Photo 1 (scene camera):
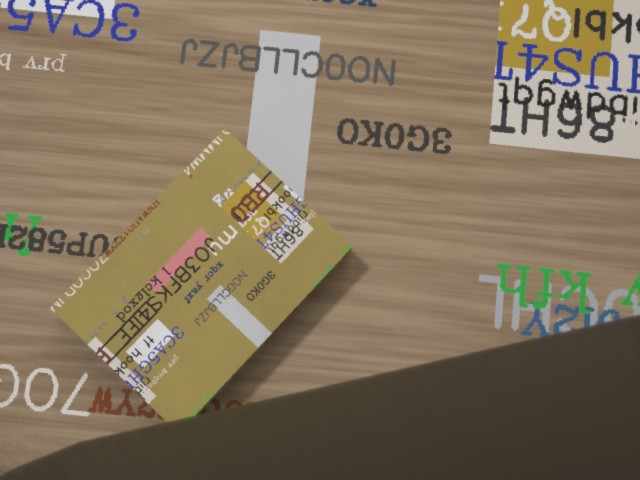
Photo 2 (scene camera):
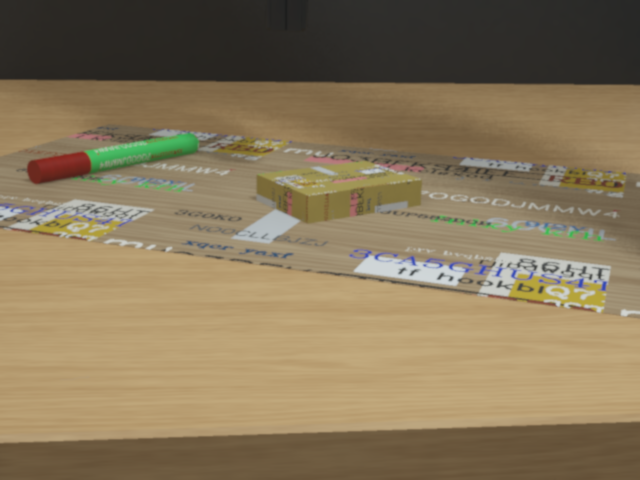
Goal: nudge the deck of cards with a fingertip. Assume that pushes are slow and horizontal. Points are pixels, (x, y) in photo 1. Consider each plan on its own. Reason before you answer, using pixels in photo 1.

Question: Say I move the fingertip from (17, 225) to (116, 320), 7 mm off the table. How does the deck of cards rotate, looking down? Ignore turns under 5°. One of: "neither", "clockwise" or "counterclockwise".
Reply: Center of mass: (206, 278)
Looking along the push, its line passes 32 mm right of the center of mass.
Pushing on the right turns it counterclockwise.
Answer: counterclockwise

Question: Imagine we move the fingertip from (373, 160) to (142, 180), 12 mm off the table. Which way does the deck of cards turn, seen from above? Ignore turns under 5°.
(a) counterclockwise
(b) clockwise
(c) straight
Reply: Center of mass: (206, 278)
Looking along the push, its line passes 36 mm right of the center of mass.
Pushing on the right turns it counterclockwise.
Answer: a

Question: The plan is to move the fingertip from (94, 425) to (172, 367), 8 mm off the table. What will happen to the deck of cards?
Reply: Center of mass: (206, 278)
Looking along the push, its line passes 18 mm right of the center of mass.
Pushing on the right turns it counterclockwise.
Answer: It slides, and turns counterclockwise by about 15° (seen from above).
